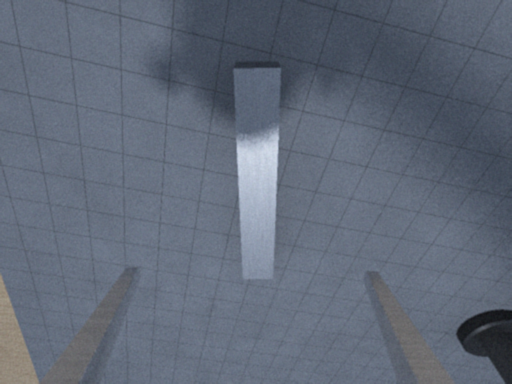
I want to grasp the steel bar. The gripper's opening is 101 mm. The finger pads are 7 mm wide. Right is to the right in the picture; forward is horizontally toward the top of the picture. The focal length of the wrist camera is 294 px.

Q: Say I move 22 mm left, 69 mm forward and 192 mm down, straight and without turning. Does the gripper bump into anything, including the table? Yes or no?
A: Yes
